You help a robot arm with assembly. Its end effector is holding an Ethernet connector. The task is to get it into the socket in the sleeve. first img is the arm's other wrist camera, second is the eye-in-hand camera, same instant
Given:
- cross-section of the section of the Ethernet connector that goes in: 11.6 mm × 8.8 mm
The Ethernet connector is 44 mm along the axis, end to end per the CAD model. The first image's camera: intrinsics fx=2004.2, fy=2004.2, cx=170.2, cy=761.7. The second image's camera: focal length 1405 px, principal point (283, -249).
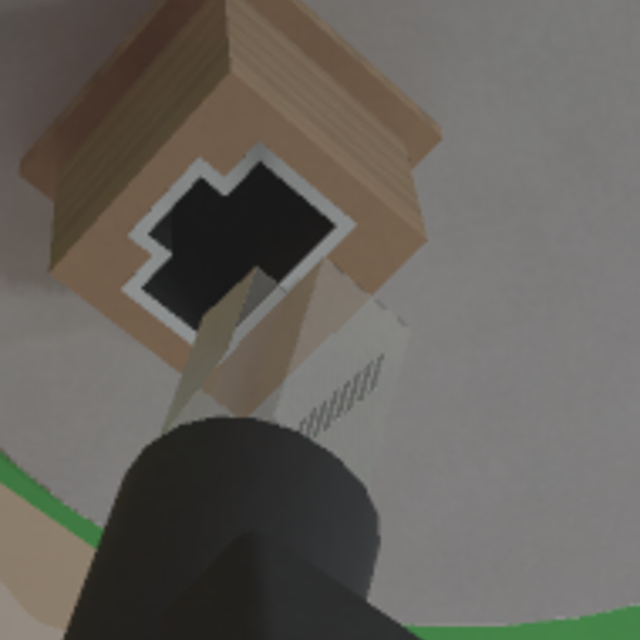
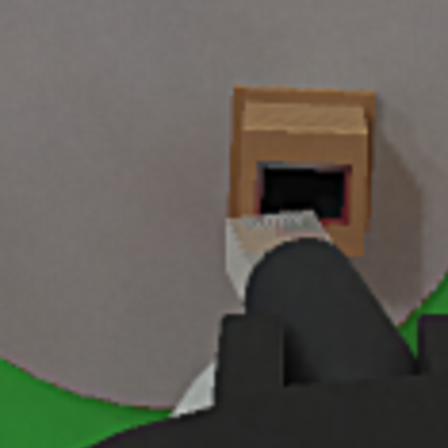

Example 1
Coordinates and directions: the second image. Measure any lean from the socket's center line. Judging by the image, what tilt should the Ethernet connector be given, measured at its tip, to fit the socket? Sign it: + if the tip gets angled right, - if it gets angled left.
15°
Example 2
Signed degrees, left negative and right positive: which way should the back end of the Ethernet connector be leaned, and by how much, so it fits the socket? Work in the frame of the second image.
-15°
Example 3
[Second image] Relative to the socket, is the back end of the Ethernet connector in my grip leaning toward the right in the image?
Yes
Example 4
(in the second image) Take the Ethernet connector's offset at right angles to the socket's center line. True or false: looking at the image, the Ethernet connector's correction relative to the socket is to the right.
True
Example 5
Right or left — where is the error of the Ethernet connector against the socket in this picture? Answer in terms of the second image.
Left
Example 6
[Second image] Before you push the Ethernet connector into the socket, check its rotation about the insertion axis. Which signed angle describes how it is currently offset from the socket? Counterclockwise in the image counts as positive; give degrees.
+2°
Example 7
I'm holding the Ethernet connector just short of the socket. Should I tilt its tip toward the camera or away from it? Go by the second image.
Away from the camera.
